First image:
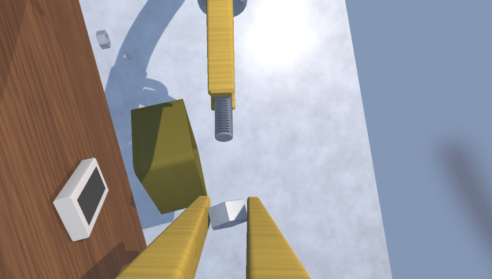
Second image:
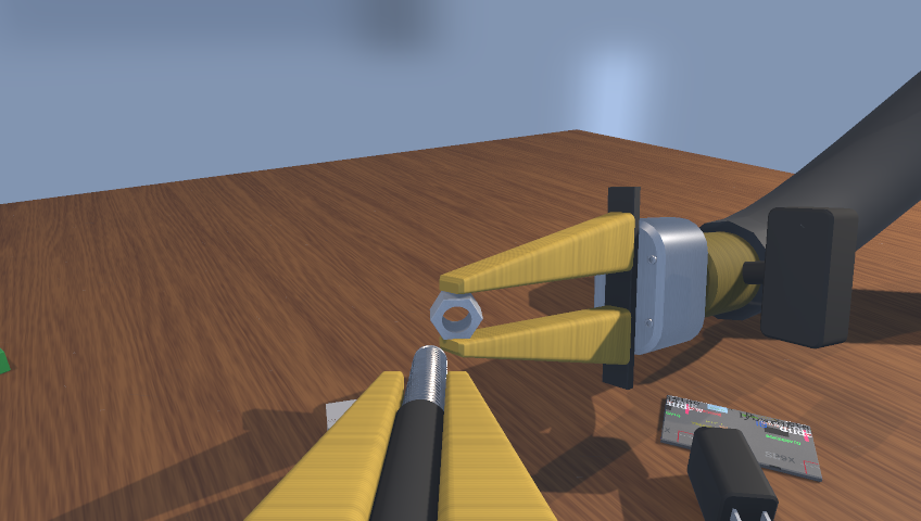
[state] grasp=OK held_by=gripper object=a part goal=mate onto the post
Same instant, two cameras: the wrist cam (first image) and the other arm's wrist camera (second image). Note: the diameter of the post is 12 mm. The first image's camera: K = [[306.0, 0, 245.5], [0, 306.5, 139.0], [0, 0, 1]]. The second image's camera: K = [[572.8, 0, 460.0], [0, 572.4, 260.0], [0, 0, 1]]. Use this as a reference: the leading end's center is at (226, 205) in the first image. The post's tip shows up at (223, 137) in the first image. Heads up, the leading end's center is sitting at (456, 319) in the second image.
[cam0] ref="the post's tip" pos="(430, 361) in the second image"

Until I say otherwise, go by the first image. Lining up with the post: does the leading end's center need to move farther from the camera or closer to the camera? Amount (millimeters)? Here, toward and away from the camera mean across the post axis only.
8.8 mm farther
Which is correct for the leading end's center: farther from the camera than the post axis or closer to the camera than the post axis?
Closer
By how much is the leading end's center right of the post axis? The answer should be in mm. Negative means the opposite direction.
0.7
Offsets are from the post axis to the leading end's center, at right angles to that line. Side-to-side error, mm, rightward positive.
0.7 mm
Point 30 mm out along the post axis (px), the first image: (224, 182)
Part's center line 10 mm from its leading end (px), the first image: (230, 223)
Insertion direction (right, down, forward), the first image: [-0.04, -0.89, 0.46]
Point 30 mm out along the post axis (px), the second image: (434, 334)
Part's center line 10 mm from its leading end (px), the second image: (455, 308)
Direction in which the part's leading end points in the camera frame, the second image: [0.07, 0.38, -0.92]
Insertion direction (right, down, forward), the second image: [0.00, 0.18, -0.98]
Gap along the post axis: 46.1 mm
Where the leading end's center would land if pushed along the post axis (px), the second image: (455, 357)
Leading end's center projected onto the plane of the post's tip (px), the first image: (224, 131)
